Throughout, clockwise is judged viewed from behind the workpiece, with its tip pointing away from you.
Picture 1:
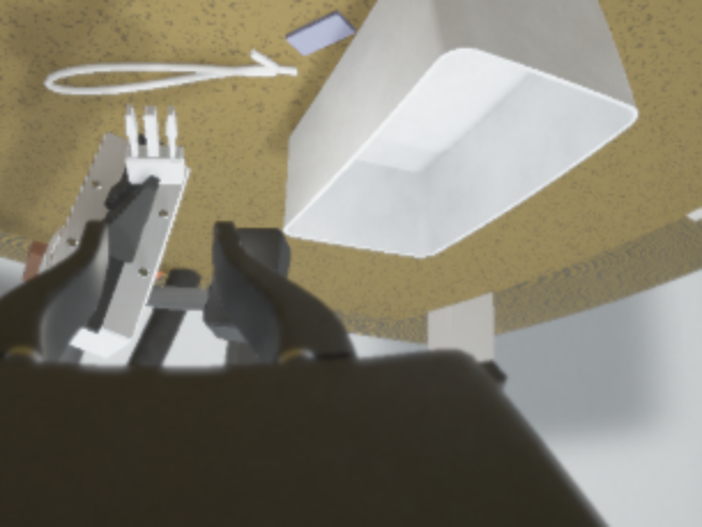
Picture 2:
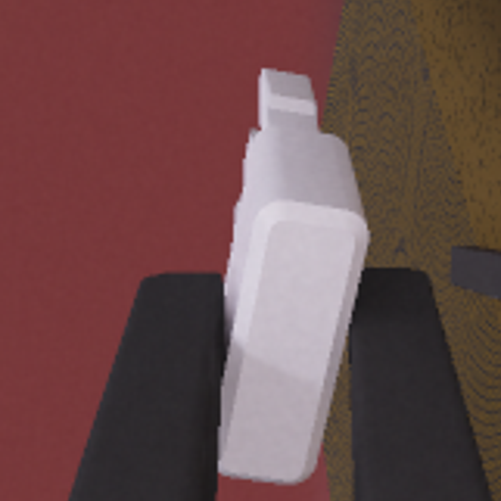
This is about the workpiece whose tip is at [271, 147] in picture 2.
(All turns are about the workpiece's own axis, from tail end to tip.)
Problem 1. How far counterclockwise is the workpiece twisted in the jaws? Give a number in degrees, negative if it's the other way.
-12.9
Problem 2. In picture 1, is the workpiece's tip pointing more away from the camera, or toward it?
toward
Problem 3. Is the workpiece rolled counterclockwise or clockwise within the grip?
clockwise
